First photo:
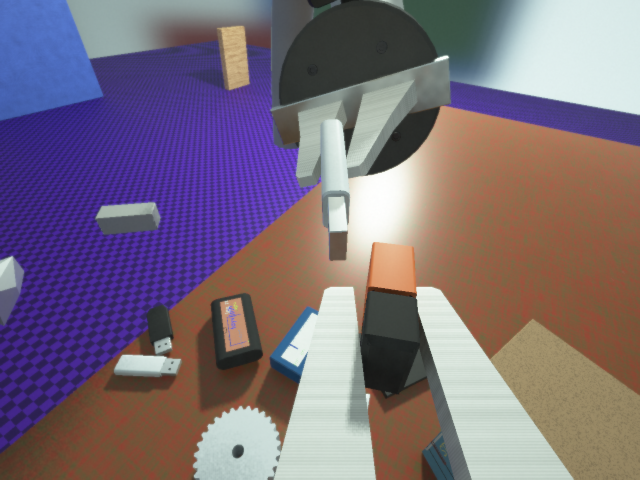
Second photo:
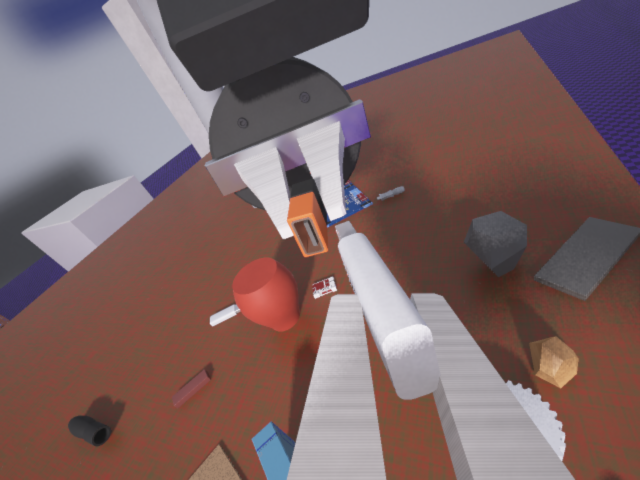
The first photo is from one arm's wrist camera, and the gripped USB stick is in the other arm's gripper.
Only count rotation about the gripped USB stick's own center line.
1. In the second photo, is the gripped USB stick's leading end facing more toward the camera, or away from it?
away
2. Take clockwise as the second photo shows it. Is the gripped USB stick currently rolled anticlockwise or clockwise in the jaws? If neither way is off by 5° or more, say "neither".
anticlockwise
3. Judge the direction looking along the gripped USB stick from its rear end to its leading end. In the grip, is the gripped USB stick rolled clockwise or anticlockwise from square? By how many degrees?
18° anticlockwise
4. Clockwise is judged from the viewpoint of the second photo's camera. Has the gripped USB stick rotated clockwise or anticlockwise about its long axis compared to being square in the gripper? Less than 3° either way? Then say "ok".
anticlockwise
